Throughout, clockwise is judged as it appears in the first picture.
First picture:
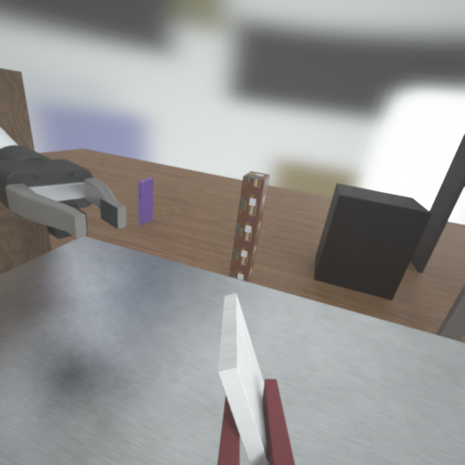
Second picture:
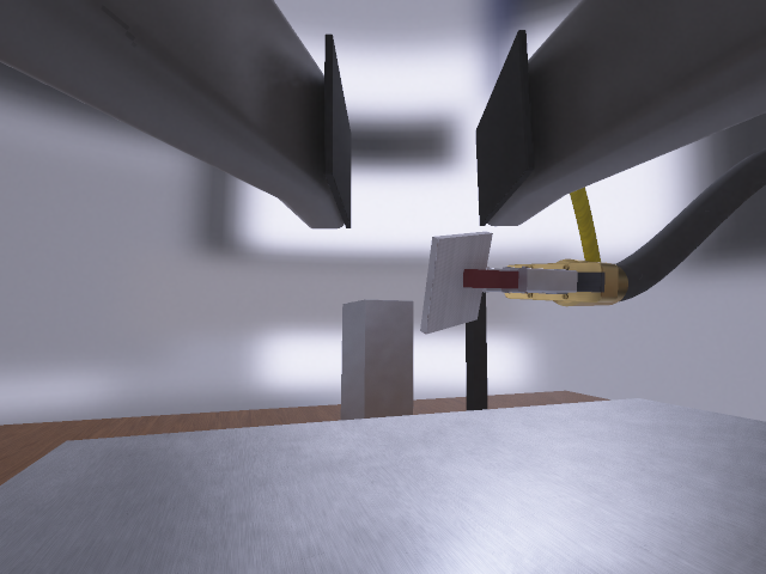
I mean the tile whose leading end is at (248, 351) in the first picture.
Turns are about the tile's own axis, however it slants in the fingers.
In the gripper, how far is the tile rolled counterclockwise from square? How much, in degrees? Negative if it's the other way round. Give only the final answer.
19
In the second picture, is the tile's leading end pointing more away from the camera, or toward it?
Toward
